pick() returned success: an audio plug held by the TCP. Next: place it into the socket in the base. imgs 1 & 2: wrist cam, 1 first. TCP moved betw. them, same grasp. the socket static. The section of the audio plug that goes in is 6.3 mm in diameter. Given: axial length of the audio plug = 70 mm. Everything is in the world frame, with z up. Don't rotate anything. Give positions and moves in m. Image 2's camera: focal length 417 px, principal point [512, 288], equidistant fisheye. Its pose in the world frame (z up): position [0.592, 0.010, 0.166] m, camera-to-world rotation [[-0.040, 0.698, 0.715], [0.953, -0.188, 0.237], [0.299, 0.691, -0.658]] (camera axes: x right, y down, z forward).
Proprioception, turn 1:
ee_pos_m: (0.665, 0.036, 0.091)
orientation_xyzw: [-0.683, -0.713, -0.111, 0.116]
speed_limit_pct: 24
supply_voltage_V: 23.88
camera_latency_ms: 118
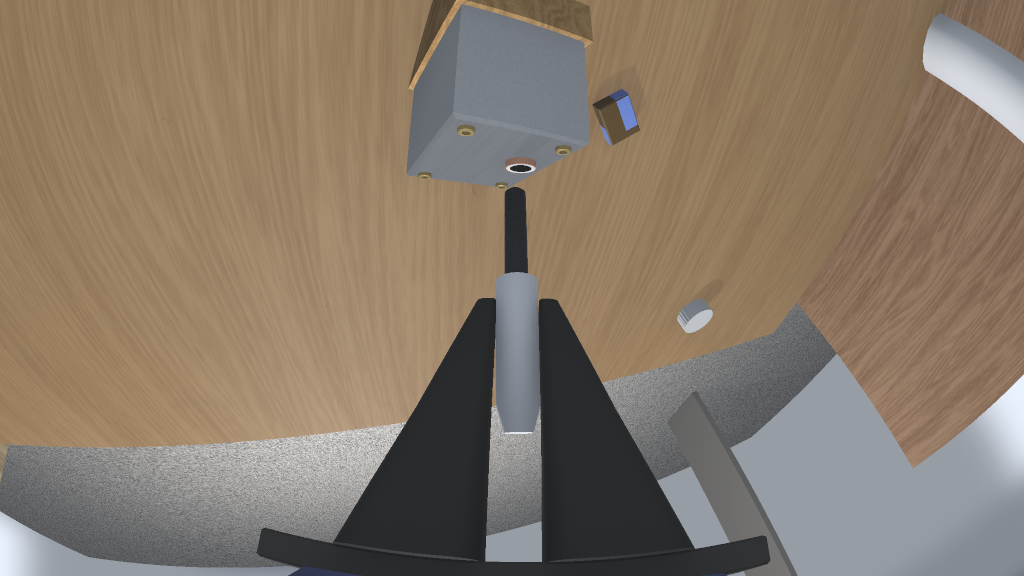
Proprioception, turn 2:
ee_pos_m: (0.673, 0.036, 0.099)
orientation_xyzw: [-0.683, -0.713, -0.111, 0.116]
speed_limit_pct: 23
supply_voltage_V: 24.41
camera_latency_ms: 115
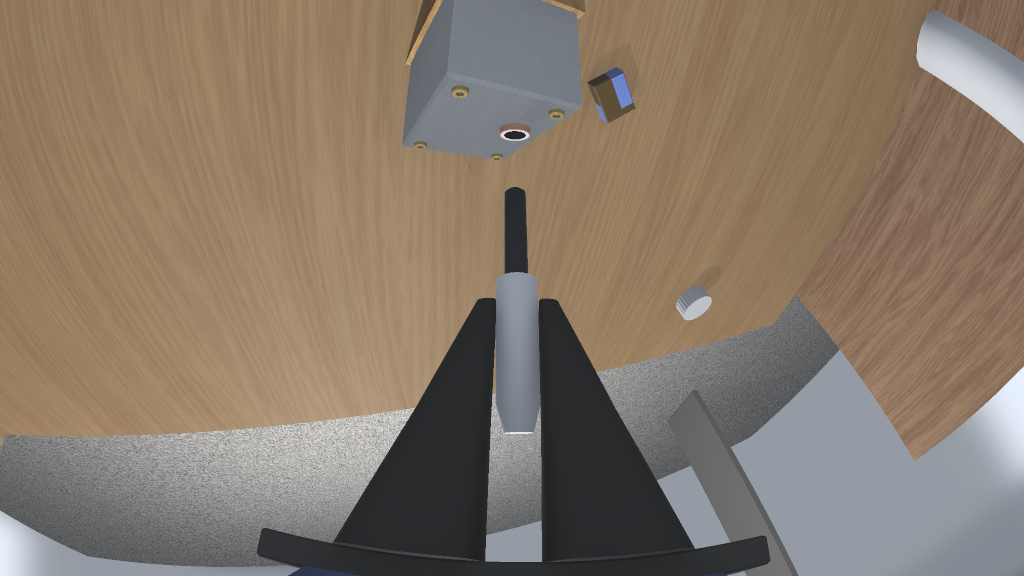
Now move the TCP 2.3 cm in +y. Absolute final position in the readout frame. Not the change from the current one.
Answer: (0.673, 0.059, 0.099)
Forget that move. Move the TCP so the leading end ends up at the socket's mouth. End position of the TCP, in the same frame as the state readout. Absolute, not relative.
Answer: (0.661, 0.040, 0.084)
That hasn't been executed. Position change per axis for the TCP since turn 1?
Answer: (0.008, 0.000, 0.008)
